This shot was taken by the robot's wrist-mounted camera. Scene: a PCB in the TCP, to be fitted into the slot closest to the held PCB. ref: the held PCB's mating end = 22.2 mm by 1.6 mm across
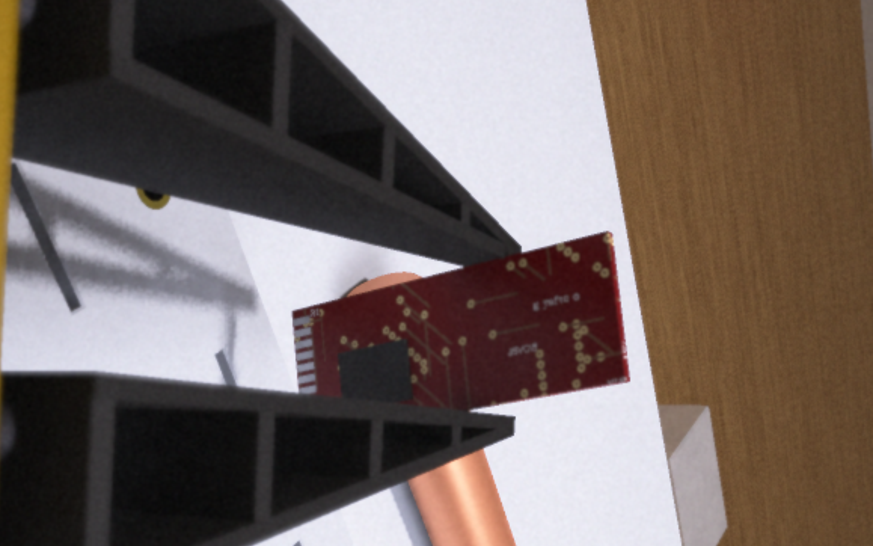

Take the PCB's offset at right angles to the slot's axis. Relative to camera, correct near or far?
Far

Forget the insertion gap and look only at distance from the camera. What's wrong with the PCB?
Too close to the camera.

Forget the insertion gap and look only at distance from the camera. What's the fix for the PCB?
Move it away from the camera.

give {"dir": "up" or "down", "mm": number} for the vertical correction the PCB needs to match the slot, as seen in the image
{"dir": "down", "mm": 5.9}

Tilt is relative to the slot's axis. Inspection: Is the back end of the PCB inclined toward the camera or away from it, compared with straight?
The back end is inclined 2° away from the camera.

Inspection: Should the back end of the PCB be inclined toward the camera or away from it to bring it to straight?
The back end should be inclined 2° toward the camera.

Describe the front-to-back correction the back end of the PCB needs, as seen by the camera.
Leaning toward the camera

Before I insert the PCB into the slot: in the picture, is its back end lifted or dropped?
Lifted

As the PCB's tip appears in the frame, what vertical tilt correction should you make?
Tip tilted up

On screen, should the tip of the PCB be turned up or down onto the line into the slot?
up

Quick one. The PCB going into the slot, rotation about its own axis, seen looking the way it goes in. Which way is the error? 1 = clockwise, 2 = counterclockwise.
1

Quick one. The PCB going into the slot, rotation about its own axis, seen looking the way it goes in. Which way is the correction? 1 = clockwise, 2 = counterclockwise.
2

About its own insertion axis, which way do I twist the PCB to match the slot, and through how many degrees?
Counterclockwise, through 32 degrees.
